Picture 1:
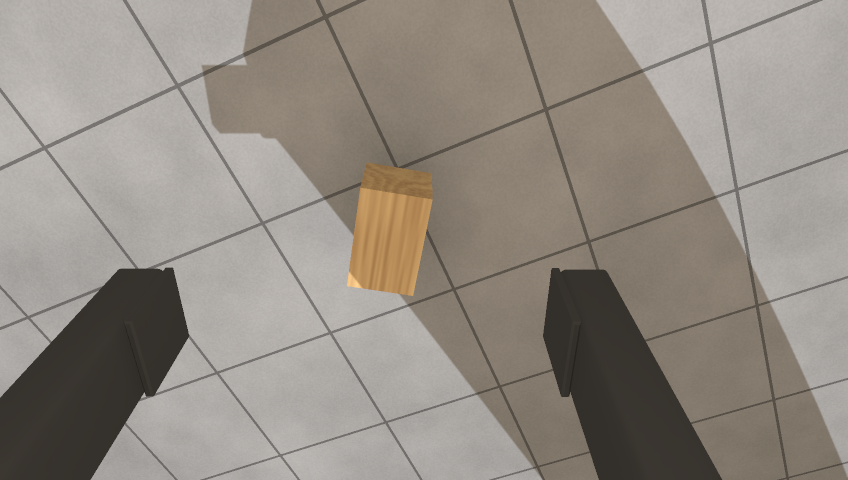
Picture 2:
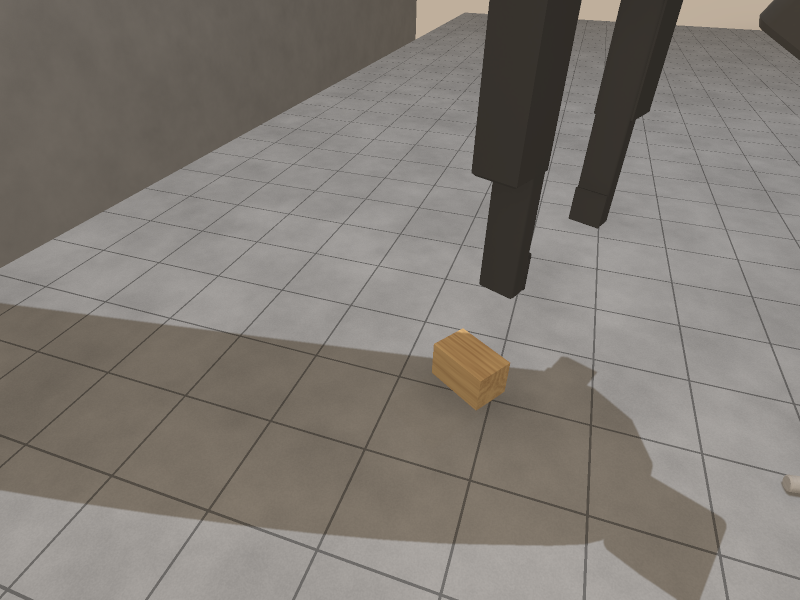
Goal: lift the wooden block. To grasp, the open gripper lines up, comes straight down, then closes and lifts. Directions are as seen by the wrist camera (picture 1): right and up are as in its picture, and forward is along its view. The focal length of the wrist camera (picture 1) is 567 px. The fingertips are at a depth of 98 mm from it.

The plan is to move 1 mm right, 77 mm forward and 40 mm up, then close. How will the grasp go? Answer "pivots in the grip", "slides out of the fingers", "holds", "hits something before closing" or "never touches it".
never touches it
